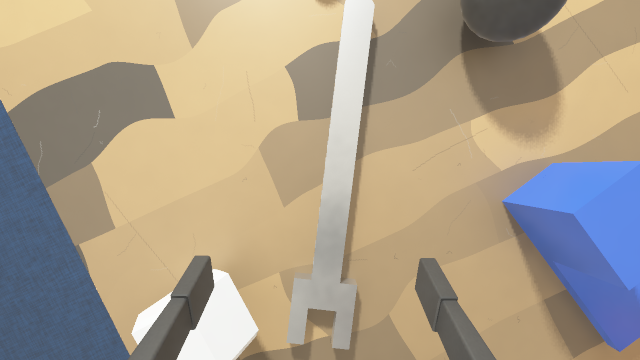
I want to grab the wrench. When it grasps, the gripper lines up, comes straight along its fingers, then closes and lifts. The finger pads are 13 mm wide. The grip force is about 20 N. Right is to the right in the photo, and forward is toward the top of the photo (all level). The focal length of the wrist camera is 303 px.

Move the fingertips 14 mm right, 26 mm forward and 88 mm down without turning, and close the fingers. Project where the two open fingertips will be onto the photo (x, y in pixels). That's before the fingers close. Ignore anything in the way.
(276, 192) and (396, 193)

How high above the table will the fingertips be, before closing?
8 mm

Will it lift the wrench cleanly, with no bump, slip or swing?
Yes.
